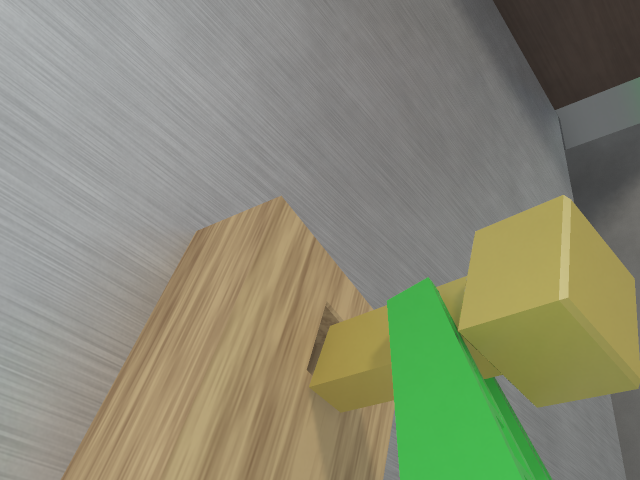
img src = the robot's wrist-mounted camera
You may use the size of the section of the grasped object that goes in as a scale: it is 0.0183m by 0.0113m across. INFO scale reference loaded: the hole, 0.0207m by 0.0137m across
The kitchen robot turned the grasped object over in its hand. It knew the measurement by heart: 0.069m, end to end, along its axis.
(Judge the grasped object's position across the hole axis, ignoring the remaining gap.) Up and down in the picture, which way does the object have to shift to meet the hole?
Up
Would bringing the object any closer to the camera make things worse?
Yes
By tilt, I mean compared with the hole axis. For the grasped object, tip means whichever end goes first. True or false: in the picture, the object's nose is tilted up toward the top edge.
False
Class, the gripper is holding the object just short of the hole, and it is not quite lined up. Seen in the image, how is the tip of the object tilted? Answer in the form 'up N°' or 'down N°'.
down 3°
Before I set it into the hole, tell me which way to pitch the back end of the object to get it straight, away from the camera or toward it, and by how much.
Away from the camera by 10°
